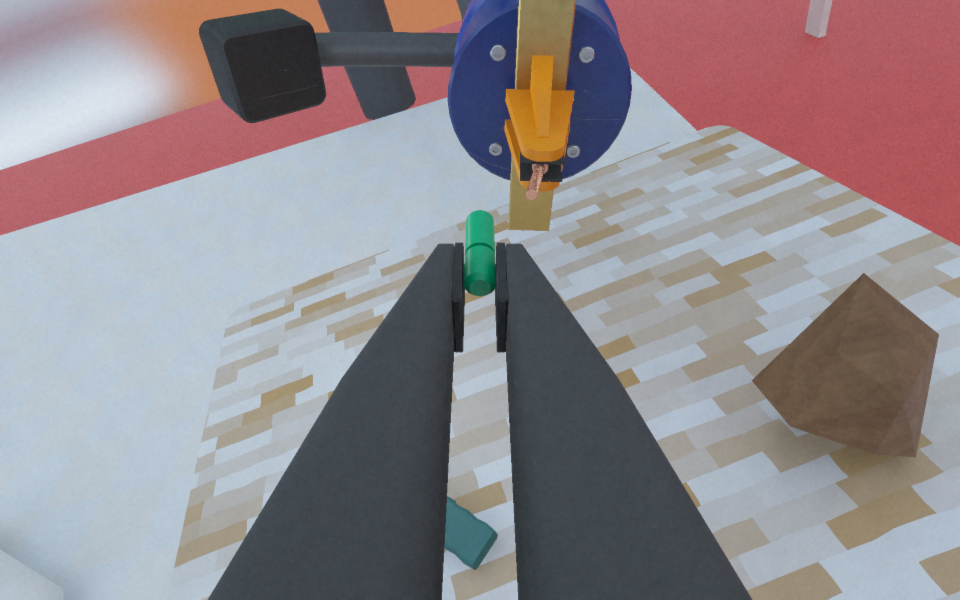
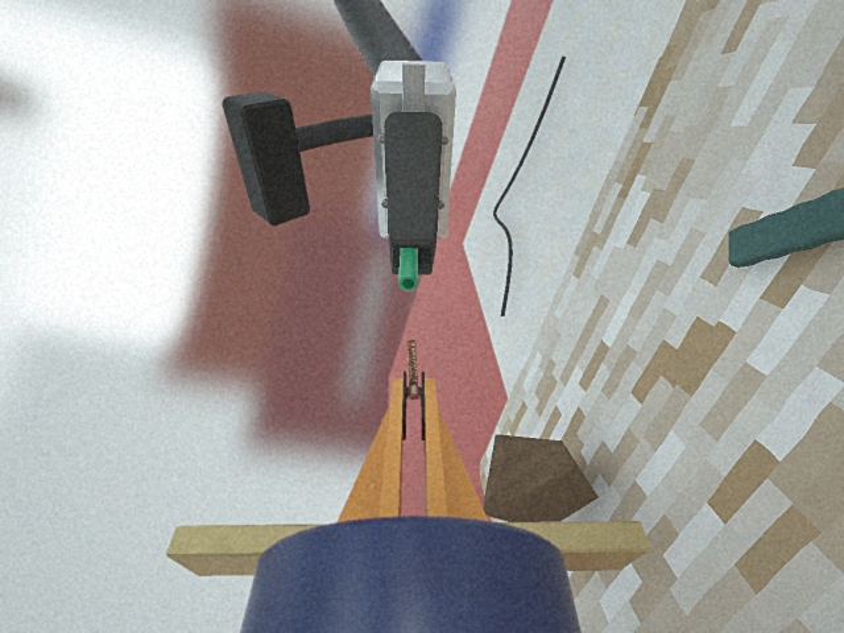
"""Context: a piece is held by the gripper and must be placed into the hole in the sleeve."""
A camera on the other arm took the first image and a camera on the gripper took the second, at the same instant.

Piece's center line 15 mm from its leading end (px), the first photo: x=538, y=170
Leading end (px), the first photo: x=531, y=195
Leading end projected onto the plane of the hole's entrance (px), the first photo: x=535, y=225
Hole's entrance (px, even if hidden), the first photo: x=480, y=221
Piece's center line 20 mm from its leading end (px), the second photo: x=414, y=397
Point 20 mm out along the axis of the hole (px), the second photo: x=407, y=324
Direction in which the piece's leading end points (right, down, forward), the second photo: [-0.06, -0.81, 0.59]
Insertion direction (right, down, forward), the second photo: [-0.02, -0.65, 0.76]
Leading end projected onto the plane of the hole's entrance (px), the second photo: x=411, y=313
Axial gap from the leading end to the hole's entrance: 14 mm
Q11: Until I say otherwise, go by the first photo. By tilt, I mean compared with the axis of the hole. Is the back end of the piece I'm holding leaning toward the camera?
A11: No.
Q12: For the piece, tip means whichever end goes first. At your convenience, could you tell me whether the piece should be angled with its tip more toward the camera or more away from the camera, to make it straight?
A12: Away
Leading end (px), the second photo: x=411, y=340
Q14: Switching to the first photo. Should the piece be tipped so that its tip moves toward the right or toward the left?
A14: Its tip should move toward the right.
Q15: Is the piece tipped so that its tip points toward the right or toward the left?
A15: Its tip points toward the left.
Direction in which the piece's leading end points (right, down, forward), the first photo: [-0.23, 0.63, -0.74]
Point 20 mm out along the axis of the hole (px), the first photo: x=480, y=178
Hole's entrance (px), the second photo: x=408, y=283
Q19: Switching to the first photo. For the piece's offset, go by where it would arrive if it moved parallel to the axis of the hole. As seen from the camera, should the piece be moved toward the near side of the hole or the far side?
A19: near
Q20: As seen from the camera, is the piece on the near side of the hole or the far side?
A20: far
